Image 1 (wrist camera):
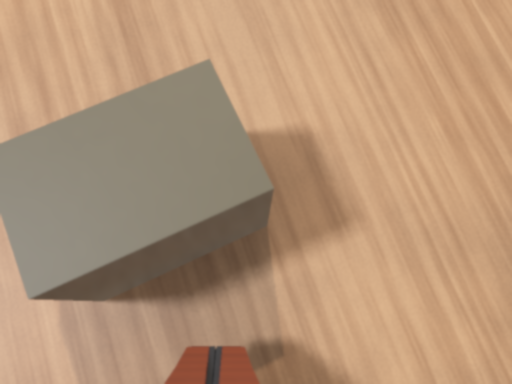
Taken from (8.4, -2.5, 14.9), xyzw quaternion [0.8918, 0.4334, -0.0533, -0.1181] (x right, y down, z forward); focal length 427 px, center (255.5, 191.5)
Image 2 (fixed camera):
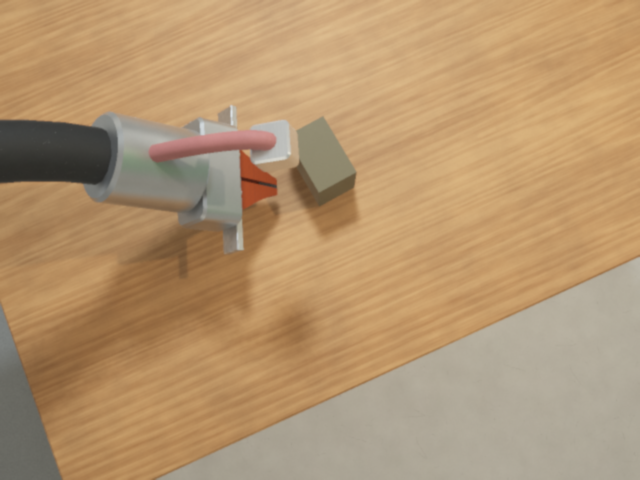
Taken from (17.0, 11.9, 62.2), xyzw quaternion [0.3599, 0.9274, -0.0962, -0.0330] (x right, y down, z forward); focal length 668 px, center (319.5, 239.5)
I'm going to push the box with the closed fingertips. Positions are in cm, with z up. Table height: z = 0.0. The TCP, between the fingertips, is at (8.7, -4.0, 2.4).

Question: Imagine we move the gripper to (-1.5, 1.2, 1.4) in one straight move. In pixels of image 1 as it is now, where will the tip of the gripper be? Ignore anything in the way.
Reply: (164, 20)

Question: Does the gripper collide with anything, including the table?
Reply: Yes

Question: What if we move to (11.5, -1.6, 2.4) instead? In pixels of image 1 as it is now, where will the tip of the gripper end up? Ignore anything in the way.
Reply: (351, 376)
